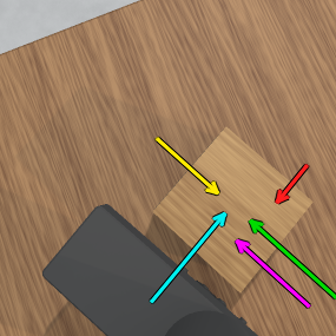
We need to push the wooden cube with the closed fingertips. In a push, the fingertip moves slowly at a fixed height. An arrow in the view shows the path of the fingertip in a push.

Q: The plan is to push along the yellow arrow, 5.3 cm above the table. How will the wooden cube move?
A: It slides along with almost no turn.
